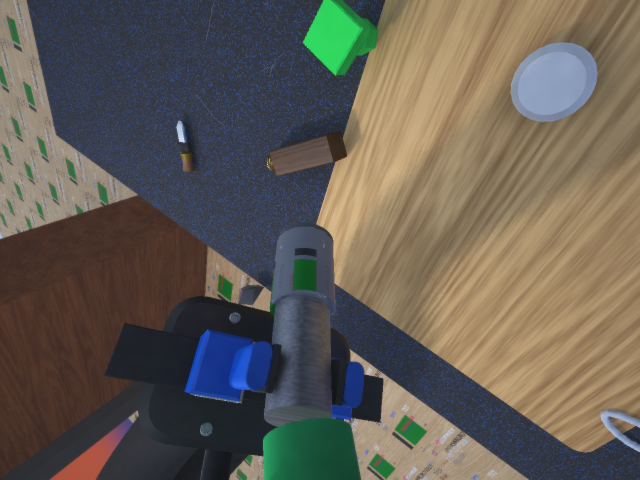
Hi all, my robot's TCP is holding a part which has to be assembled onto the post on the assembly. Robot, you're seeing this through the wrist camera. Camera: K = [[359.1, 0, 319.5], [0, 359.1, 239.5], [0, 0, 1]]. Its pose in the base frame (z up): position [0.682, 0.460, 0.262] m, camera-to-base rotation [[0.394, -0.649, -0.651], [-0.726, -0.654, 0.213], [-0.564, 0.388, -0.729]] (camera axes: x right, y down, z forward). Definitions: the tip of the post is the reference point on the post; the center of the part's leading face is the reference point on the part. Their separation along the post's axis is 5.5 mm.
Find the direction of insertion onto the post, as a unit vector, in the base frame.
[0.00, 0.61, -0.79]

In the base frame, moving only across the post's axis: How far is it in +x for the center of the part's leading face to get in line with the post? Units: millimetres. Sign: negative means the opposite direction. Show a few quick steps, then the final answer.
Move right ≈ -2.8 mm, along [0.35, -0.74, -0.57]
Move away from the camera ≈ 4.3 mm, along [-0.94, -0.28, -0.22]
x: -2.8 × 0.35 + 4.3 × -0.94 = -5.0 mm
So: -5.0

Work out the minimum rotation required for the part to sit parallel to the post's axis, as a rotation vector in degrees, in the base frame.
[-7, -2, -2]

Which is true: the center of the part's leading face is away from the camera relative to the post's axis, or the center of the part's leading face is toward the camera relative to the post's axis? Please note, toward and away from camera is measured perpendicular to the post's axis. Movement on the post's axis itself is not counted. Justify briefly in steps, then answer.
Leading end at x=307, y=434, post at x=298, y=418
Gap along the axis ≈ 5.5 mm
Pushed straight on, it lands at x=308, y=412
Its miss has a component of 5.5 px toward the camera
Scale that way ≈ 1.27 px/mm
Offset = 5.5 / 1.27 = 4.3 mm
So: toward

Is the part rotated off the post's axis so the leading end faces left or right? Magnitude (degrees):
left, 8°

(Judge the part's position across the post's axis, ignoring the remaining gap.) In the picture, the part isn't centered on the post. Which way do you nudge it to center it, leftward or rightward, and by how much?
Leftward, 2.8 mm

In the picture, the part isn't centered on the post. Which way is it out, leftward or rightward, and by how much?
Rightward, 2.8 mm

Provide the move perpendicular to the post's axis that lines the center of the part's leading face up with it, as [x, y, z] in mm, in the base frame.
[-5.0, 0.9, 0.7]

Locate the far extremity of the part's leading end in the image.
x=307, y=447

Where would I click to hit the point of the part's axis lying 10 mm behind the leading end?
x=312, y=477

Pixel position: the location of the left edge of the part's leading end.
x=263, y=440

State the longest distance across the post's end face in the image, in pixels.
68 px

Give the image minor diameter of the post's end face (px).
24 px

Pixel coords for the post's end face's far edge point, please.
x=298, y=429

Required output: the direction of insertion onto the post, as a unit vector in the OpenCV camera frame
[0.00, -0.71, 0.71]

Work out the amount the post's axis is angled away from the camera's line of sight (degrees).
71°

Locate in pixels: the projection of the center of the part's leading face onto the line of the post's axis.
x=297, y=439
